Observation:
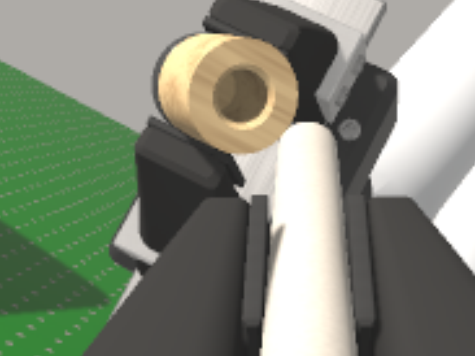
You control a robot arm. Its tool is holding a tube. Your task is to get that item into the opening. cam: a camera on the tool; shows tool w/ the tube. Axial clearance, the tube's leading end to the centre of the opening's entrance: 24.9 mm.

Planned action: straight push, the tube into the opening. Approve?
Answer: Not yet. Tilt the tube's rear end 16 degrees toward the top of the picture and 19 degrees further from the camera, pivoting on its tip. Move the tube 5 mm toward the top of the picture and 2 mm nearer to the camera. Then guide it straight in.

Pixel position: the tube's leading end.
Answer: (307, 149)

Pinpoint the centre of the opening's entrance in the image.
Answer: (244, 96)

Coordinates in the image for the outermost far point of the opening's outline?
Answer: (268, 104)

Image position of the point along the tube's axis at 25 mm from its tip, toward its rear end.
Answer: (308, 213)

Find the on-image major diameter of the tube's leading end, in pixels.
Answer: 59

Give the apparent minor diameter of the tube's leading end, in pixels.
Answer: 56

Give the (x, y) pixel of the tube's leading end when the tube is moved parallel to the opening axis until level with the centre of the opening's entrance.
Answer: (248, 128)

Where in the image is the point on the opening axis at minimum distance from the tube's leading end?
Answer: (303, 113)

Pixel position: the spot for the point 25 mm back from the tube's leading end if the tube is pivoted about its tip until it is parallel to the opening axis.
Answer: (389, 179)

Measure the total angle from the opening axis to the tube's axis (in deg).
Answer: 24
